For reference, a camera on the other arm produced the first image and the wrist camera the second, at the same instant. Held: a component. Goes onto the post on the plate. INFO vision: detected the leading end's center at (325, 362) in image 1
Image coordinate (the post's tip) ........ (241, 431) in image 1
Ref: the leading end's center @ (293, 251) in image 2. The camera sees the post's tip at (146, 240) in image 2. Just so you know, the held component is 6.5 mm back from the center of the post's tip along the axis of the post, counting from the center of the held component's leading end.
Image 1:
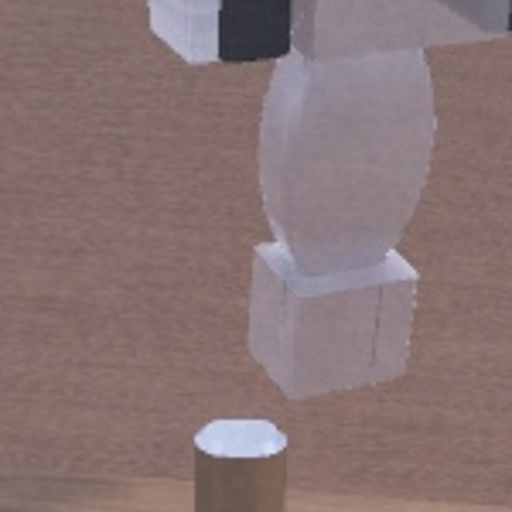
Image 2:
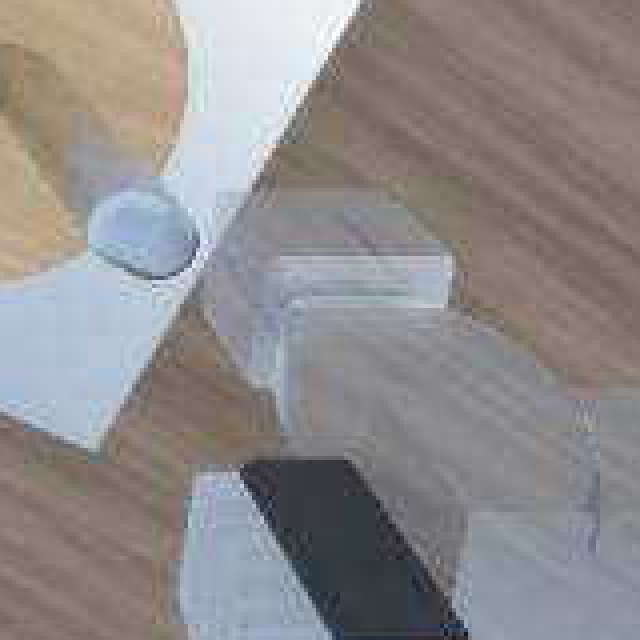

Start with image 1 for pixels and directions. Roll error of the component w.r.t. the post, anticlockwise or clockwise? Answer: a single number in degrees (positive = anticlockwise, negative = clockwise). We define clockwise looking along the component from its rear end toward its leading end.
+25
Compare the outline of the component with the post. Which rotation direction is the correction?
Clockwise
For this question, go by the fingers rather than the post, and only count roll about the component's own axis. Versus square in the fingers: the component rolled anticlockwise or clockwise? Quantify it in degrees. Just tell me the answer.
0°
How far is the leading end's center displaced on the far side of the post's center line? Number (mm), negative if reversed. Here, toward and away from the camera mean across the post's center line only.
+7
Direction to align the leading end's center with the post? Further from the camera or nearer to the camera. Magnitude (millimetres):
nearer, 7 mm
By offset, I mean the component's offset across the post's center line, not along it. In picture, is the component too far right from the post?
Yes
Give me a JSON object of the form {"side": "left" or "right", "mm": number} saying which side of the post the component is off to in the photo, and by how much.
{"side": "right", "mm": 10}
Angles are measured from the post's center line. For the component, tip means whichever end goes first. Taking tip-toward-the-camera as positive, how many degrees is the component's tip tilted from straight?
-5 degrees
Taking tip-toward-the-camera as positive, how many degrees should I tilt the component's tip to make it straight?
5 degrees
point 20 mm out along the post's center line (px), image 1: (242, 287)
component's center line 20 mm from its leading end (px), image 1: (339, 223)
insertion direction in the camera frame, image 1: [0.07, 0.86, 0.51]
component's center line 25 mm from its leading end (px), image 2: (395, 380)
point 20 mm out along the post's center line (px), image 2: (204, 314)
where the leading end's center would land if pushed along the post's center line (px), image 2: (271, 229)
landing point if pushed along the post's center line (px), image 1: (323, 407)
